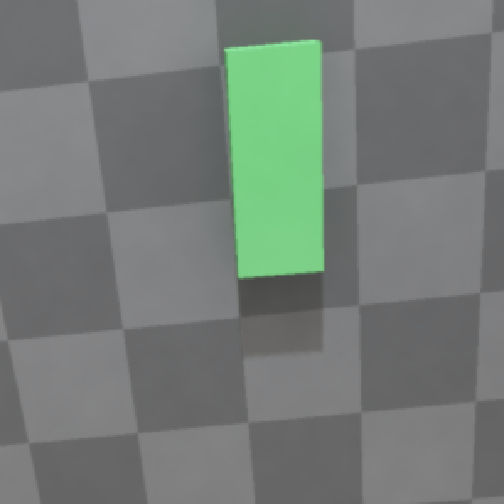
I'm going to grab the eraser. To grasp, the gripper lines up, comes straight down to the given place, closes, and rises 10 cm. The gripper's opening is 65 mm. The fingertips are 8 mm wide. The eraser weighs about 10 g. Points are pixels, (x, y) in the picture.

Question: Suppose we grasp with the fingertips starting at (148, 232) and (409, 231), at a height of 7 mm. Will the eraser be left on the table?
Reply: No.
